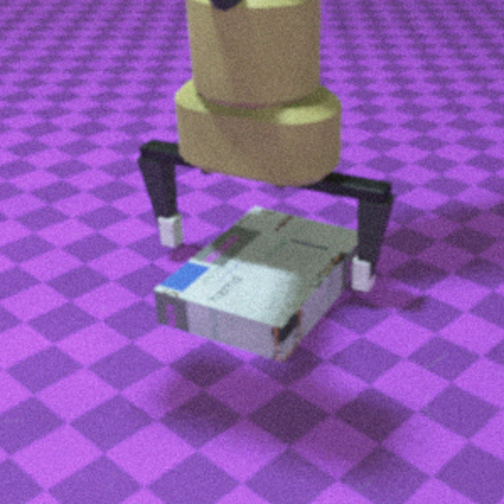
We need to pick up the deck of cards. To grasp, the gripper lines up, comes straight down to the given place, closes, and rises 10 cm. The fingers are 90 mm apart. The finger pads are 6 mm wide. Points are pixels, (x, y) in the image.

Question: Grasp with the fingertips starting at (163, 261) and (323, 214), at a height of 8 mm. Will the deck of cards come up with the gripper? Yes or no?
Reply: No
